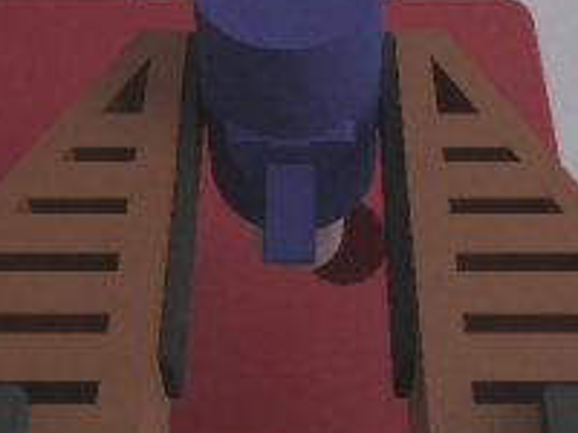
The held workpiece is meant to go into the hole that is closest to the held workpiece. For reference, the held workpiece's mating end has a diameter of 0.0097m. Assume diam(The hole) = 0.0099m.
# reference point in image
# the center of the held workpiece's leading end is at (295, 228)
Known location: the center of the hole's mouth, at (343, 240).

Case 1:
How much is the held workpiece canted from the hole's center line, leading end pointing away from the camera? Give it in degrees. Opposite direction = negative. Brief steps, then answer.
If it were straight, the held workpiece would be seen about 27° from end-on
It's seen about 30° from end-on
Its back end leans 30 - 27 = 3° away from the camera, so its leading end points towards the camera
=> -3
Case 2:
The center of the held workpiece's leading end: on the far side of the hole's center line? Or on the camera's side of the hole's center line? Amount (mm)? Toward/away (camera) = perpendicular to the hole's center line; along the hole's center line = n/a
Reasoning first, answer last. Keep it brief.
Leading end at (295, 228), hole at (343, 240)
Gap along the axis ≈ 11.7 mm
Pushed straight in, it lands at (296, 282)
Its miss has a component of 42.9 px towards the camera
Scale that way ≈ 8.99 px/mm
Offset = 42.9 / 8.99 = 4.8 mm
=> 4.8 mm to the camera's side
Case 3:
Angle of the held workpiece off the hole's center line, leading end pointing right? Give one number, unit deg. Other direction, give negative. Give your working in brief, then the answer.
Leading end at (295, 228)
30 mm back along its center line: (289, 37)
If it were straight, that would be at (292, 50)
The difference has a component of 2.5 px left
At about 11.88 px/mm, that's 2.5 / 11.88 = 0.2 mm
Its back end leans asin(0.2 / 30) = 0° that way
=> 0
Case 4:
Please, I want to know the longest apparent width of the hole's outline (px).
90
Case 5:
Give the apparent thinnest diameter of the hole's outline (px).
86
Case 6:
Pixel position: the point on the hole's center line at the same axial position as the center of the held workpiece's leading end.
(345, 185)
